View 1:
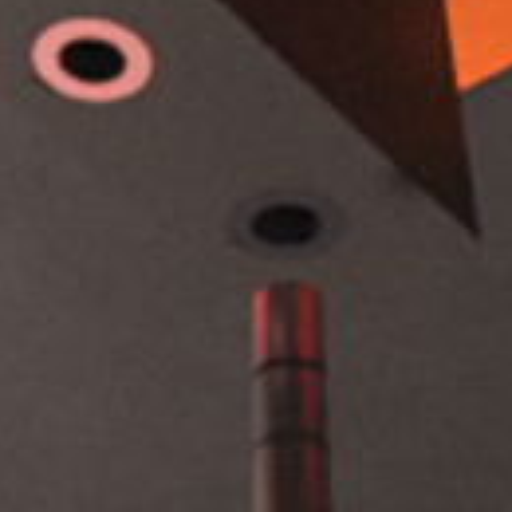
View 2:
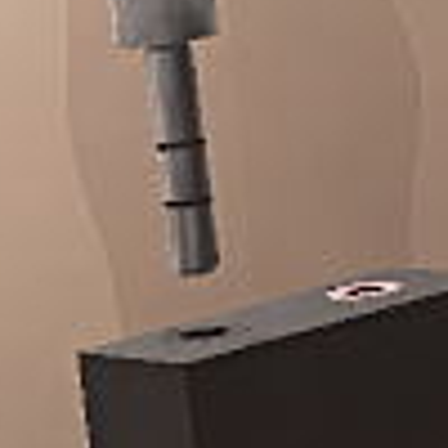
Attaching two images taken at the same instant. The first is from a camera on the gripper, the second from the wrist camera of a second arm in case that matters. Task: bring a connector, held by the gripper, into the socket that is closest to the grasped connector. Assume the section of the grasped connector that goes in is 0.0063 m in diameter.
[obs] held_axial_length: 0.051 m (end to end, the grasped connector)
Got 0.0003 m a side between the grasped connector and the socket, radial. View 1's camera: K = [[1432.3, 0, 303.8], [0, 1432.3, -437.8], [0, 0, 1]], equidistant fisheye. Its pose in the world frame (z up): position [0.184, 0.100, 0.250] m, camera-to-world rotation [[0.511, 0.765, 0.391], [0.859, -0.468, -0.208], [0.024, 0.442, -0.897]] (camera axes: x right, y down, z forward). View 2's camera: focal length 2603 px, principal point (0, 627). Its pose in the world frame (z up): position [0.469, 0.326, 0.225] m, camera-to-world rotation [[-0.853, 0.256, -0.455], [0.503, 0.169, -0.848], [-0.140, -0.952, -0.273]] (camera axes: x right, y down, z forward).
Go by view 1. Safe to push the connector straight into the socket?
Yes. It's lined up and straight, so slide it straight in.
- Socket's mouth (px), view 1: (286, 225)
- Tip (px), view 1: (288, 293)
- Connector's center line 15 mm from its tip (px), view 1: (291, 432)
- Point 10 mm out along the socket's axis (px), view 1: (288, 310)
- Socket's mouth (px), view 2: (204, 333)
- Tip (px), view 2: (196, 273)
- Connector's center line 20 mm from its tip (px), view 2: (177, 119)
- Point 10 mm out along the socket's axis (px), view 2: (195, 258)
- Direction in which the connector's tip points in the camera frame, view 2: [0.15, 0.95, 0.27]
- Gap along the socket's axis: 8.1 mm
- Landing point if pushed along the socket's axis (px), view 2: (204, 334)
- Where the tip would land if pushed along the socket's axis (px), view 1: (287, 225)
